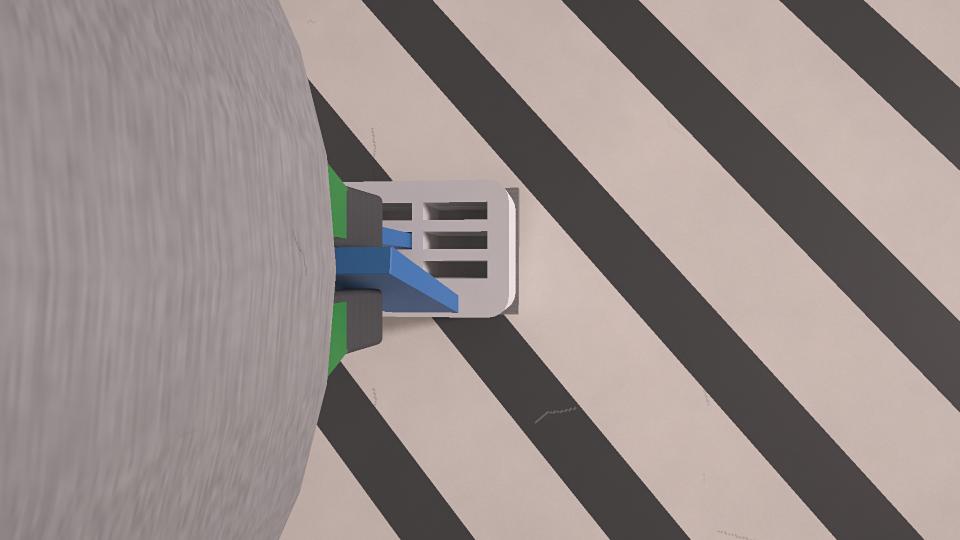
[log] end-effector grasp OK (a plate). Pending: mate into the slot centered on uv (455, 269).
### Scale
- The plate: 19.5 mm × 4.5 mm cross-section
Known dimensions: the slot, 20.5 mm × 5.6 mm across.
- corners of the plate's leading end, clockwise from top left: (387, 295), (458, 295), (458, 312), (386, 312)
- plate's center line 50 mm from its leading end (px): (365, 276)
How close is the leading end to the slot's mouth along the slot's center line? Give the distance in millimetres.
Unclear when looking along the axis: probably 27 to 48 mm. A side view would help.
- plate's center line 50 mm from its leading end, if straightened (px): (366, 318)
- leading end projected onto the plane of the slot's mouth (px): (443, 298)
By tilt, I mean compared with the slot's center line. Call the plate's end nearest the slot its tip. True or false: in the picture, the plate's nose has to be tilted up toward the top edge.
True
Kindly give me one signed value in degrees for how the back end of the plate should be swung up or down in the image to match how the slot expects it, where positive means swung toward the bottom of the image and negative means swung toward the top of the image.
+9°
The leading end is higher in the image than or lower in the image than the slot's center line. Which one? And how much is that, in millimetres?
lower, 9.2 mm
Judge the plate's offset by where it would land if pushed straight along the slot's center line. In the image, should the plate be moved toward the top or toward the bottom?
Top
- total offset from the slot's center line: 9.9 mm
